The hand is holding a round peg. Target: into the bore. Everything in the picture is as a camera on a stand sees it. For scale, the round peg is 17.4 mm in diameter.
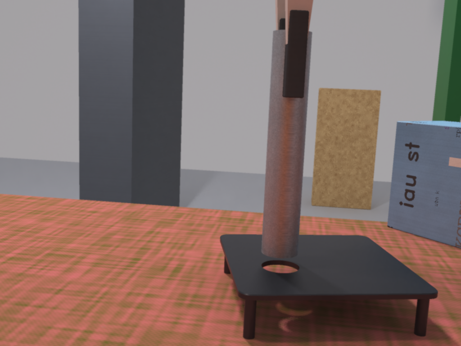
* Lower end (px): (279, 252)
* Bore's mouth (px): (280, 266)
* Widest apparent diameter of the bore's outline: 38 px
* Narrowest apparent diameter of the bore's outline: 13 px
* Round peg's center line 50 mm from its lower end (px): (285, 148)
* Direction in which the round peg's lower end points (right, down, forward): [-0.04, 0.99, 0.16]
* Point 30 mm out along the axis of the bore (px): (284, 203)
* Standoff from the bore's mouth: 5.2 mm
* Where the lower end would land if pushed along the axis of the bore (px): (278, 262)
